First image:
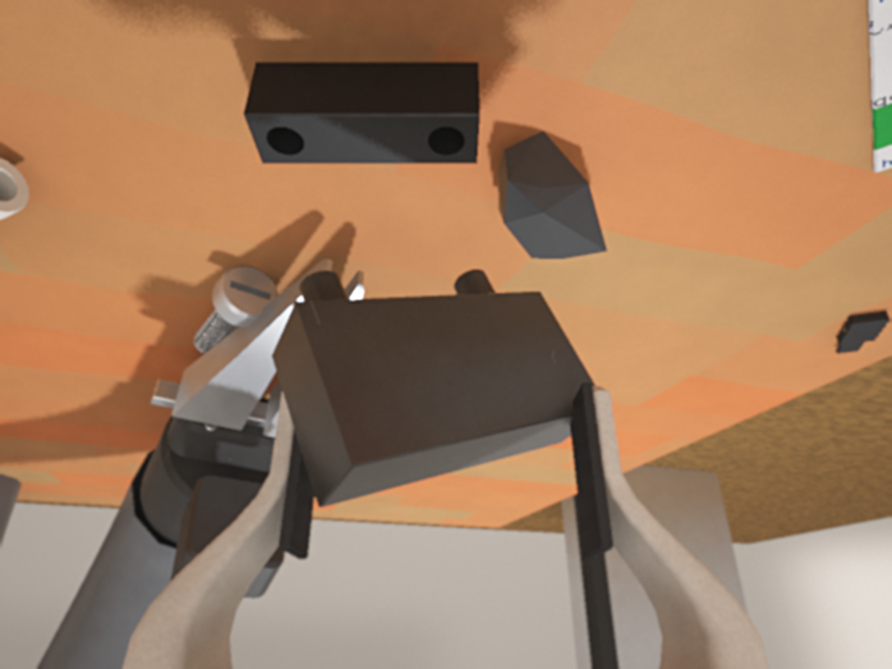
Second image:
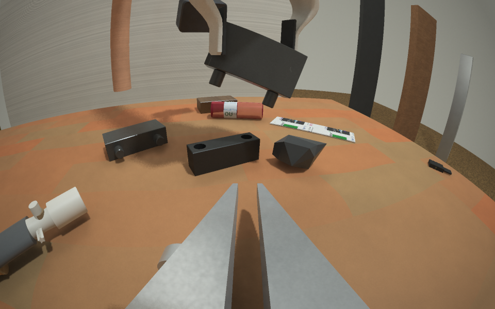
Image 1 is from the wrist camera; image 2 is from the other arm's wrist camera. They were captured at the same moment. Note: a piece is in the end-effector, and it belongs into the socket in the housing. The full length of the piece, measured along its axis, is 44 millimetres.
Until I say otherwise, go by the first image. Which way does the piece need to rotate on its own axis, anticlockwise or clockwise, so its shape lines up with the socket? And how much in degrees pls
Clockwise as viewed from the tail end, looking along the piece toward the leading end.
29° anticlockwise

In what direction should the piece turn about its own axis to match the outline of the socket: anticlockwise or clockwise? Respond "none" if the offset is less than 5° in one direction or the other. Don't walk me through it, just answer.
anticlockwise

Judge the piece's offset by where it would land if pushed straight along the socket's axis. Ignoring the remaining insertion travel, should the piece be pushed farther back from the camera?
No.

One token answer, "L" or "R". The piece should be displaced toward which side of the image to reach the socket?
L

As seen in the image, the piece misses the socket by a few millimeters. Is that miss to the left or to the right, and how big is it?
To the right, 10 mm

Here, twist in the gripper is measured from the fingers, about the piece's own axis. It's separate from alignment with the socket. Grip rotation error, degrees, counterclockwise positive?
-29°

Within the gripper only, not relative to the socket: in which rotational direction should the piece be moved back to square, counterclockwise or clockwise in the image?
Counterclockwise

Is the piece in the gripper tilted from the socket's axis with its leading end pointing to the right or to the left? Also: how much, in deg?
23° left

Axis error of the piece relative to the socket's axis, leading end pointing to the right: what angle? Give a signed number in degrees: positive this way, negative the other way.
-23
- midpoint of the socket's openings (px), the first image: (365,141)
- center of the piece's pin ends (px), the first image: (400,280)
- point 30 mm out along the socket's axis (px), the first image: (357,237)
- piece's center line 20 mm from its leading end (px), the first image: (433,351)
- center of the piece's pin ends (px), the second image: (241,95)
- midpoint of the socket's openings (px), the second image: (224,141)
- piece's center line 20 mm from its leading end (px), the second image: (251,69)
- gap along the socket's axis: 36 mm
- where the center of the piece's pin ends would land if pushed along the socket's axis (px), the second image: (239,142)
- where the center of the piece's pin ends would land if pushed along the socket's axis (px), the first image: (405,163)

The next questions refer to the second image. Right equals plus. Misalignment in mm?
12 mm

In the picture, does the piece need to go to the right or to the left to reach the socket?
It needs to go to the left.

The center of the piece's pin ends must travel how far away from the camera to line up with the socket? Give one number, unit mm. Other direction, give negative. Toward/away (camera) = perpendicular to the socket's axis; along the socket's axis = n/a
2

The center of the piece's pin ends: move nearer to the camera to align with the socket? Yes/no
no
